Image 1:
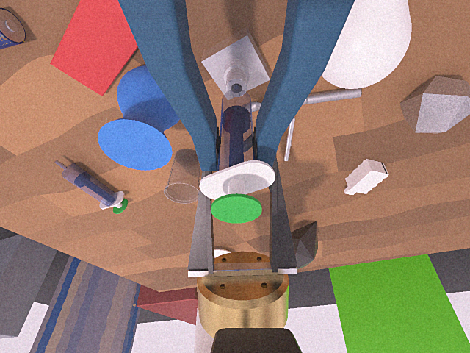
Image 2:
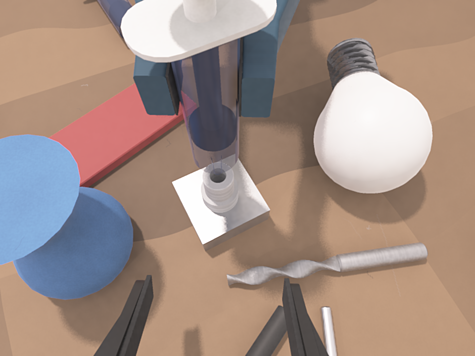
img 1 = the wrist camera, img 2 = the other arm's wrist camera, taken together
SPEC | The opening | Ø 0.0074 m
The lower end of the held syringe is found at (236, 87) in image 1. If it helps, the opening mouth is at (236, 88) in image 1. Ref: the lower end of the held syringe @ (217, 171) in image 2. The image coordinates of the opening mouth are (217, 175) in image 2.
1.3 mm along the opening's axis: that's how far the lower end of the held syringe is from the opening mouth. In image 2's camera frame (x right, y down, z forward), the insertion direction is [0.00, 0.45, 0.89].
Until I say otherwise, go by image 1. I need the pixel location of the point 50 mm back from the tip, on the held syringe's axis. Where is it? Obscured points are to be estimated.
(236, 140)

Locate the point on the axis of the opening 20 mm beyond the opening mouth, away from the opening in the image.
(236, 106)

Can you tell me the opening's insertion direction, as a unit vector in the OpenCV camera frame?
[0.00, -0.77, 0.63]

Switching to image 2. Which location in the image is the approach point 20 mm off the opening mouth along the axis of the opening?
(215, 152)

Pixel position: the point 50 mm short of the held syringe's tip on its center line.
(209, 95)

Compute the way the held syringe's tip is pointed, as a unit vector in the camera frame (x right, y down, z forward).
[0.00, 0.45, 0.89]

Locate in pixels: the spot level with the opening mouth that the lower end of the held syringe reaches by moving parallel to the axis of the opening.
(217, 172)

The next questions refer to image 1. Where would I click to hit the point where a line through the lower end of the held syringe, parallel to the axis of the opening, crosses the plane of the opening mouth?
(236, 86)

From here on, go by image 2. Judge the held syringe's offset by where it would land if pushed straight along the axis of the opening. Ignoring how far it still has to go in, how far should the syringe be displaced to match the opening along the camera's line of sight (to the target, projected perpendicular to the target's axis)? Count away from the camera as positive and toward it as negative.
-1 mm

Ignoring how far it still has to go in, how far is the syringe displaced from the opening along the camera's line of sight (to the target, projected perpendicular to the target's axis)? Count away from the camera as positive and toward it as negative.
+1 mm

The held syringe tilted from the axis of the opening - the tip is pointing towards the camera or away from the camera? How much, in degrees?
0°
